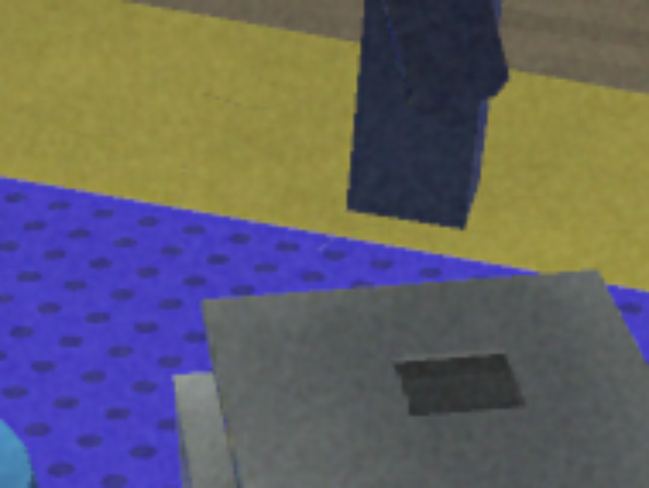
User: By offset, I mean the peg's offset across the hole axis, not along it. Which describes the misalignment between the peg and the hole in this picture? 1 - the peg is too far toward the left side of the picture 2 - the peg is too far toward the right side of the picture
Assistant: 1
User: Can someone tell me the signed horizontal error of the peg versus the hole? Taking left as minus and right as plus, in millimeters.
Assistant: -5.6 mm
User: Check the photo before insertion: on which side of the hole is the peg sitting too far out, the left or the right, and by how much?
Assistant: The left, 5.6 mm
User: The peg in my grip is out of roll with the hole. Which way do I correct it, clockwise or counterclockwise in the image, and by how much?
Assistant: Counterclockwise, by 18°.
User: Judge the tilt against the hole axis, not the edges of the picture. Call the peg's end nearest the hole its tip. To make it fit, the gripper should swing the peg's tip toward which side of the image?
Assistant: Right
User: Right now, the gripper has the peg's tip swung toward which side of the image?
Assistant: Left
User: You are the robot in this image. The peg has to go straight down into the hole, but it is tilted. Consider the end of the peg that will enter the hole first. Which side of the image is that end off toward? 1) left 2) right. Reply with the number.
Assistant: 1
